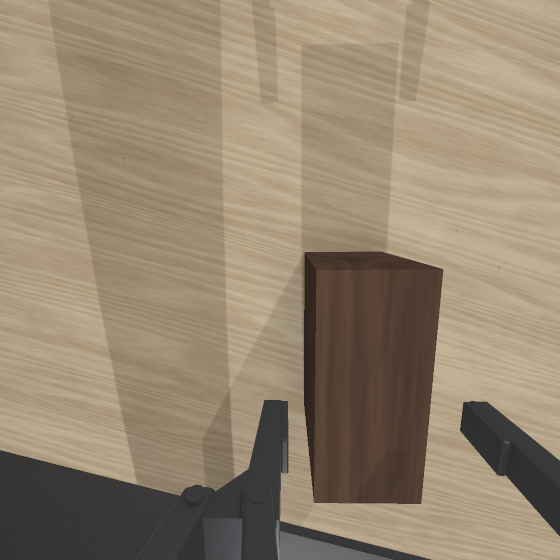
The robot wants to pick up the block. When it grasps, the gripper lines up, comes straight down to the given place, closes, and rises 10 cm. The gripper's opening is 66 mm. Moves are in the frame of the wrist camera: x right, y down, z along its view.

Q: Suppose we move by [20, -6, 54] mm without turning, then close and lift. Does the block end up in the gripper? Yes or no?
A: No
